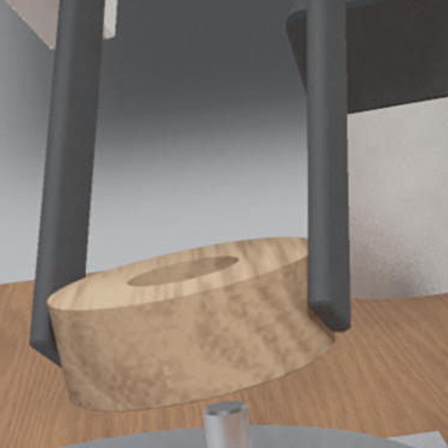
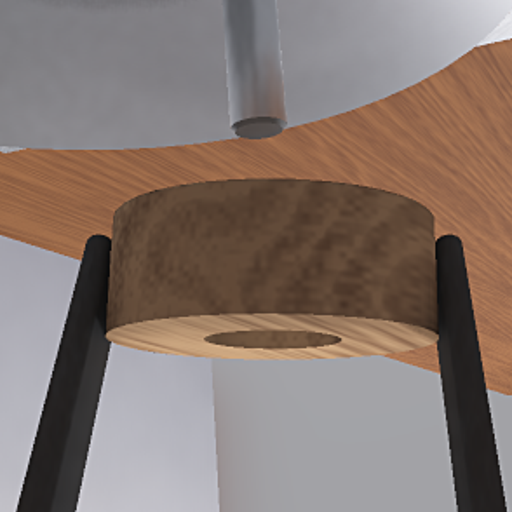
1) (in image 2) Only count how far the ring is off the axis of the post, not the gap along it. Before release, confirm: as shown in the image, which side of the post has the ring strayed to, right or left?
Right

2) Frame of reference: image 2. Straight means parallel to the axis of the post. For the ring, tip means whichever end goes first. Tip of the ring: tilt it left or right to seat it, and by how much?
Left by 5°

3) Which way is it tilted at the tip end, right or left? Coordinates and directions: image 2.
right

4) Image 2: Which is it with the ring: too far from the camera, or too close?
Too far from the camera, 10.5 mm.
